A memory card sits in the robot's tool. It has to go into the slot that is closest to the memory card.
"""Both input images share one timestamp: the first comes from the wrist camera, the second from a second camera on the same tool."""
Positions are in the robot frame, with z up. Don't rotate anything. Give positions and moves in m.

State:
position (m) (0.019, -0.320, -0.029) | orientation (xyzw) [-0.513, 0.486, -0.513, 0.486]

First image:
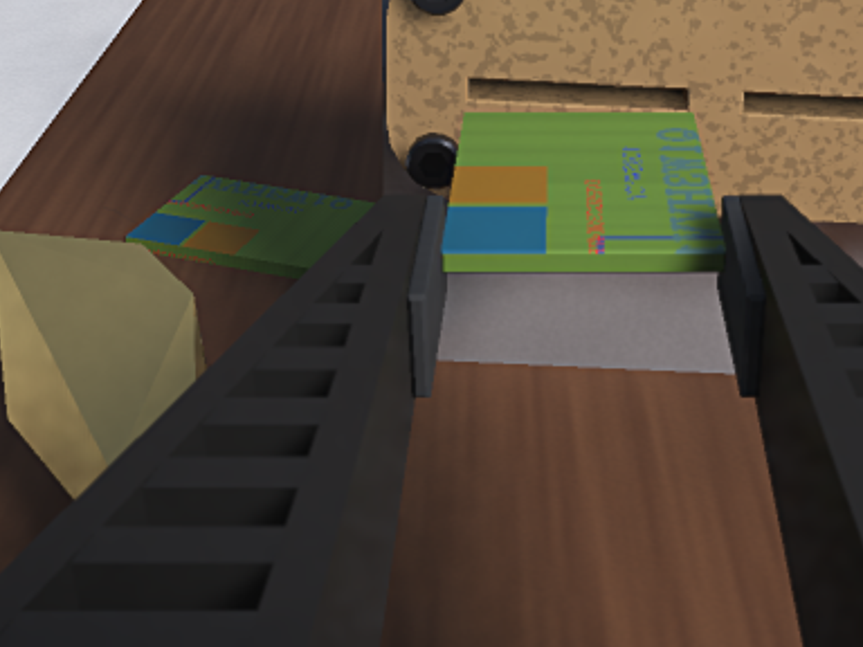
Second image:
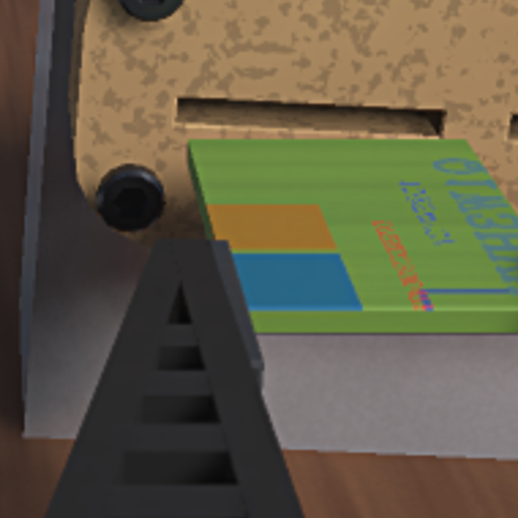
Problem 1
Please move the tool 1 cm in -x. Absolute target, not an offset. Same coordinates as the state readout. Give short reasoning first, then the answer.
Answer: Now at (0.019, -0.320, -0.029)
Move by (-0.010, 0.000, 0.000)
x: 0.019 - 0.010 = 0.009
y: -0.320 + 0.000 = -0.320
z: -0.029 + 0.000 = -0.029
Answer: (0.009, -0.320, -0.029)

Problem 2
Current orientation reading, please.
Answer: [-0.513, 0.486, -0.513, 0.486]
